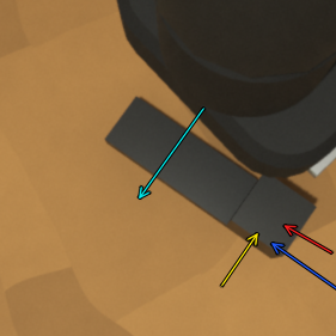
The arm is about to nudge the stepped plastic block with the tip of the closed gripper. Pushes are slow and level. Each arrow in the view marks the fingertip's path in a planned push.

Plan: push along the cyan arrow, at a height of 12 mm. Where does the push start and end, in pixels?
From (203, 108) to (139, 197)

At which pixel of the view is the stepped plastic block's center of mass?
(228, 192)

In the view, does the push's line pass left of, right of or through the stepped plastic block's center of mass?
Left of it

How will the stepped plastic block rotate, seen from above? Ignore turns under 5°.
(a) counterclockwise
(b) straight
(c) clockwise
a
